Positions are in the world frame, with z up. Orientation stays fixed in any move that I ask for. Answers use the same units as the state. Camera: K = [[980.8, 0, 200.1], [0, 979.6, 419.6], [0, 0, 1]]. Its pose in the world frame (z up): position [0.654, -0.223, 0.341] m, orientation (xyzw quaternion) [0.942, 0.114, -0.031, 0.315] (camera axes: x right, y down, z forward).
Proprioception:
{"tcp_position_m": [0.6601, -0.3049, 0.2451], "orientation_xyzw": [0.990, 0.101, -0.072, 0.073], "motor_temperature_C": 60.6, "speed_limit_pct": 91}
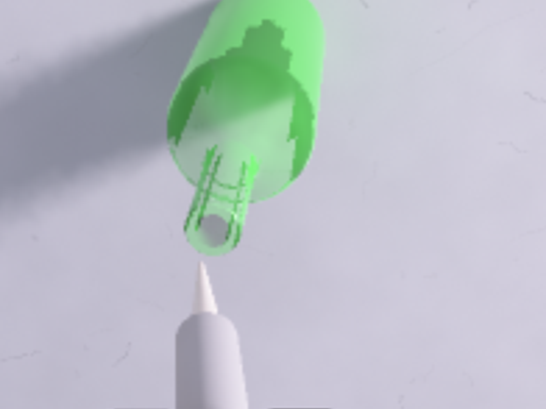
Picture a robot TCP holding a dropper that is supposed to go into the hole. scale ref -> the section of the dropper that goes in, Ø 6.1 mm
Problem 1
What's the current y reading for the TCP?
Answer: -0.3049
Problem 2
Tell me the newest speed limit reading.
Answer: 91%
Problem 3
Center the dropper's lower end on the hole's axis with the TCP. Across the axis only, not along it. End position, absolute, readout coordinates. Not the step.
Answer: [0.6606, -0.3051, 0.2451]
